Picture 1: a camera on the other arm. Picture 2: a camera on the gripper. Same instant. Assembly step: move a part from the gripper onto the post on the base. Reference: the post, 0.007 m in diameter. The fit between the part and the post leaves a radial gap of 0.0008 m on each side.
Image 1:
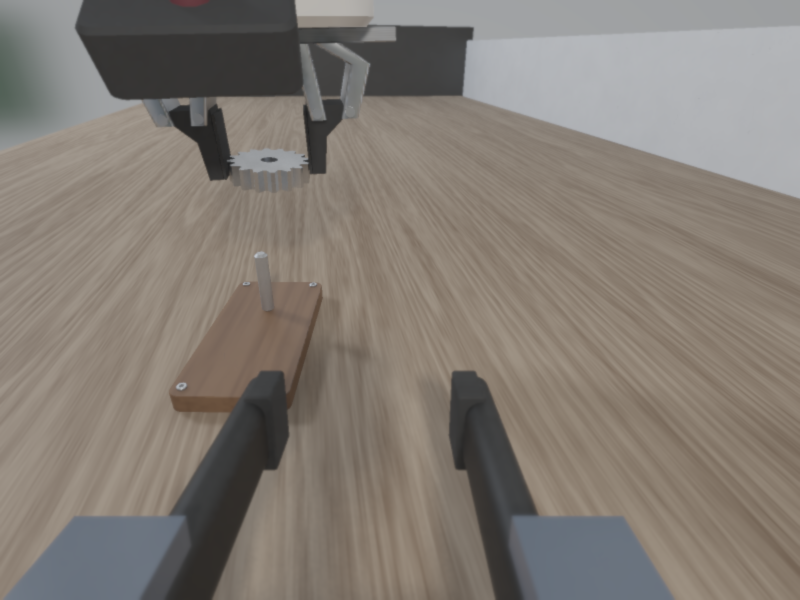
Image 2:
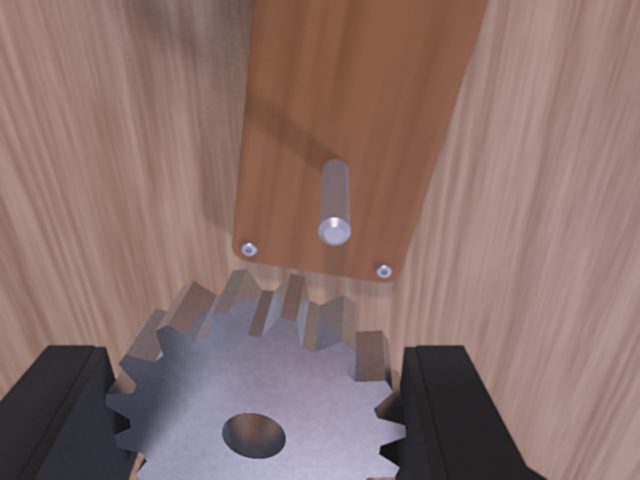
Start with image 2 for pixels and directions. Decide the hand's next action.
Swing the part's back end 3° right and 5° farther from the camera, pivoting on its leading end. Shift the part 9.6 mm right and 3.3 mm closer to the camera. Then guide it straight on.
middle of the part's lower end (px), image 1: (270, 179)
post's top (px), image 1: (260, 253)
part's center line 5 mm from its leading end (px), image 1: (270, 169)
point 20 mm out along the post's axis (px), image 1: (255, 217)
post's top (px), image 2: (334, 235)
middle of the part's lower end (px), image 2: (266, 383)
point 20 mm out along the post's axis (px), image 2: (333, 292)
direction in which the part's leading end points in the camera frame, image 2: [0.07, -0.45, 0.89]
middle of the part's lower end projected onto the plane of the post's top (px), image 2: (289, 243)
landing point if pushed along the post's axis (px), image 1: (279, 250)
